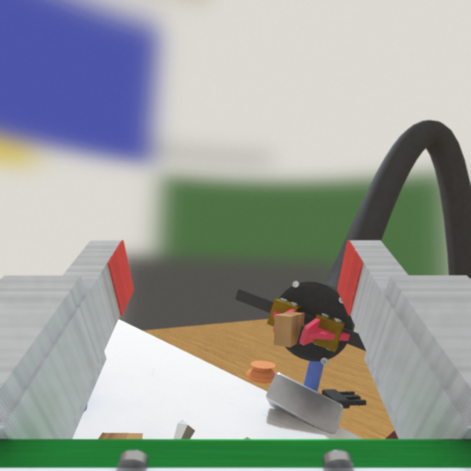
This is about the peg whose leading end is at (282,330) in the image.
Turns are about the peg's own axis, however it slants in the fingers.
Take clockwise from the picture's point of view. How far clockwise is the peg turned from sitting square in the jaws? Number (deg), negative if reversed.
-15
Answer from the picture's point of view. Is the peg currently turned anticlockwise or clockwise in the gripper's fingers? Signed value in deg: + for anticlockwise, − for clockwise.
15
